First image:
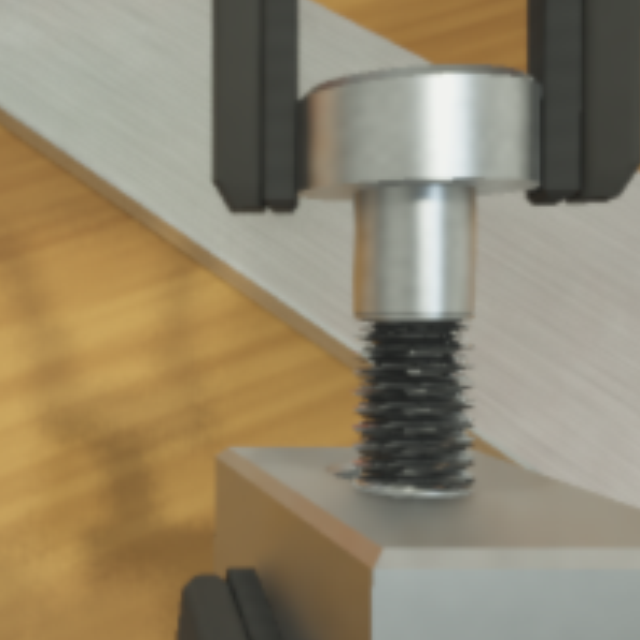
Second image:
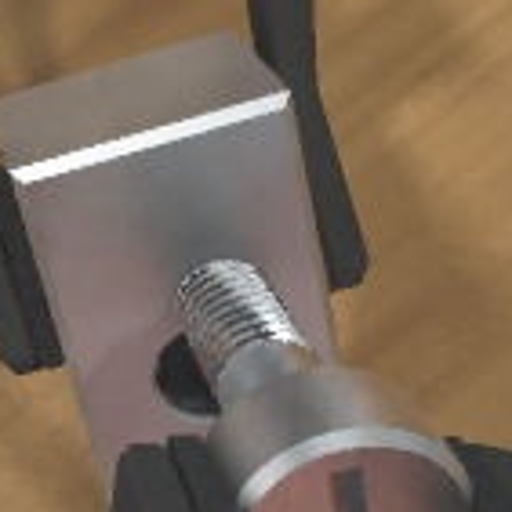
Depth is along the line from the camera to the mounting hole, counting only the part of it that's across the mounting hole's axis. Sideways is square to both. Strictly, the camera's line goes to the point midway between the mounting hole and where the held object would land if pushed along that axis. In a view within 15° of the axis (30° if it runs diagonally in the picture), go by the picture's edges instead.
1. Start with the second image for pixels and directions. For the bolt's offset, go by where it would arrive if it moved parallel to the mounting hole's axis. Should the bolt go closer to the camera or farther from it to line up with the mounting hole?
Farther
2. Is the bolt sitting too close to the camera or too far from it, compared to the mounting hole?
Too close
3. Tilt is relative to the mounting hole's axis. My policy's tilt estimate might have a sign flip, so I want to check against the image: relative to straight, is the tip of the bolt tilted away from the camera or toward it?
The tip is tilted toward the camera.
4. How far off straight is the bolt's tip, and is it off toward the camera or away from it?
2°, toward the camera
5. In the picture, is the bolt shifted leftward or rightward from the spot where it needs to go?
It's shifted rightward.
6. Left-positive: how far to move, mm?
3.5 mm
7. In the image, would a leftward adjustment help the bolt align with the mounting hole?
Yes
